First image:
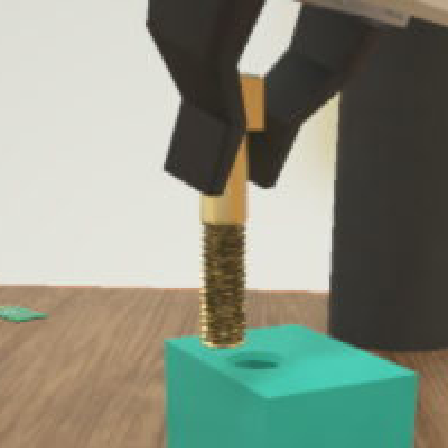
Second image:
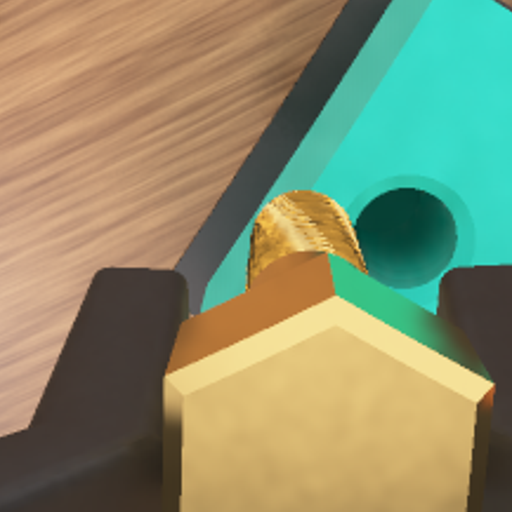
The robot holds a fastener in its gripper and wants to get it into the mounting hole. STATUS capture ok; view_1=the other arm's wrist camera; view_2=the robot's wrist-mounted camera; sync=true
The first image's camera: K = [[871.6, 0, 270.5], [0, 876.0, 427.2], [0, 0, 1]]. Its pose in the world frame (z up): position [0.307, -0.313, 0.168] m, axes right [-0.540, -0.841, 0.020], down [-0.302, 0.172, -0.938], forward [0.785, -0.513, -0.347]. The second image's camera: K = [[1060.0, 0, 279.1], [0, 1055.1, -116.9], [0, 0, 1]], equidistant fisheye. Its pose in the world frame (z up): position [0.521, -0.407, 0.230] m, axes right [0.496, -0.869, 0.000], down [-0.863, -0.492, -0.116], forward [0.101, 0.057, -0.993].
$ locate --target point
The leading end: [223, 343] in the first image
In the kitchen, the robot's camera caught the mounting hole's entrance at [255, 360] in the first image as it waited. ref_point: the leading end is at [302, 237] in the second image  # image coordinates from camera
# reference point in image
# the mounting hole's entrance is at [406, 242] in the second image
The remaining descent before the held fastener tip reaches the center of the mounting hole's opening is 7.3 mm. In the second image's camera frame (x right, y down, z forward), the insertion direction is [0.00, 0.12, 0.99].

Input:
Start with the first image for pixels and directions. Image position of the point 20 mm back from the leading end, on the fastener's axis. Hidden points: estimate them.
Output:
[223, 266]
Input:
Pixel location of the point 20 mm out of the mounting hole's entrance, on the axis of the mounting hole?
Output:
[256, 287]
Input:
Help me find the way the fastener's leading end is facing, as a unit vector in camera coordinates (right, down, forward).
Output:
[-0.02, 0.94, 0.35]
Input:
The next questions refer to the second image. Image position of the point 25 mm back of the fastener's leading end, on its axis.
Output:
[308, 294]
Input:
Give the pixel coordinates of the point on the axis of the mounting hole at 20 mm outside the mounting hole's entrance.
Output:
[429, 283]
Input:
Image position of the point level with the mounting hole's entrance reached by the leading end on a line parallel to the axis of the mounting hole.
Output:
[301, 224]
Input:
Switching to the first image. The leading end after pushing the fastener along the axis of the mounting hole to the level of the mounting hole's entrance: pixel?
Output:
[223, 370]
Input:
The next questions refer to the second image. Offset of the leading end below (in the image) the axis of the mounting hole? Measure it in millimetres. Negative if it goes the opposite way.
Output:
-2.5
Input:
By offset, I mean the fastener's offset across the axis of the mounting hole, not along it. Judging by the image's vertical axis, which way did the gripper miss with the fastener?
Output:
Up
